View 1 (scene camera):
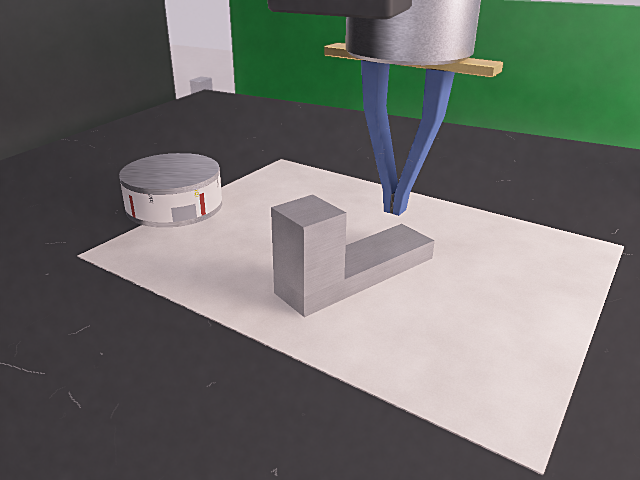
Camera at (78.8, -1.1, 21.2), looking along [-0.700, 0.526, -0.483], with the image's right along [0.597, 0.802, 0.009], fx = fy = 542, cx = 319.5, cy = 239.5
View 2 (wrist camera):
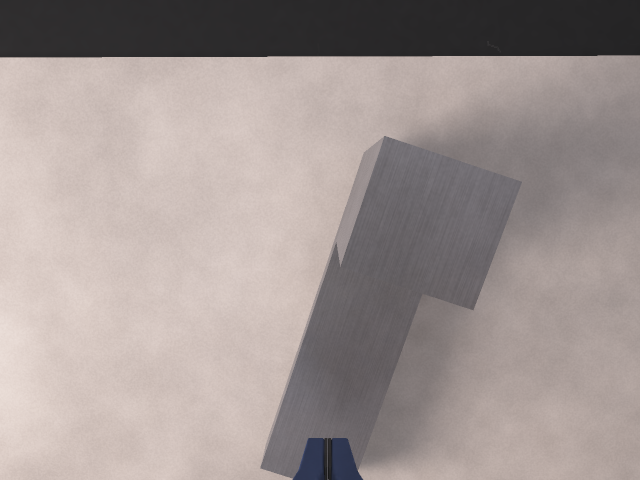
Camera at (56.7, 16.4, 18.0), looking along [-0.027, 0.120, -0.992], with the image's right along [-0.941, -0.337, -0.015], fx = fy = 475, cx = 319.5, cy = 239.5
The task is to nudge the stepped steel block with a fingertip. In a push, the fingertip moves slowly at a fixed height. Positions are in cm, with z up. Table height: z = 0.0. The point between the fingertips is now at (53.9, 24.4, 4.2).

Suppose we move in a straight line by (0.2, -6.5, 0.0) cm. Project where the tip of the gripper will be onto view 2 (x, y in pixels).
(397, 259)

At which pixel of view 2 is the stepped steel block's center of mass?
(378, 281)

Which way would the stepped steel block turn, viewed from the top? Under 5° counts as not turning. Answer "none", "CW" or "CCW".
none

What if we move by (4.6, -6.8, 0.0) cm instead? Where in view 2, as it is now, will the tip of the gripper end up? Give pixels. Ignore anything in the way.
(257, 200)

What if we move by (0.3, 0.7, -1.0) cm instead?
(311, 454)
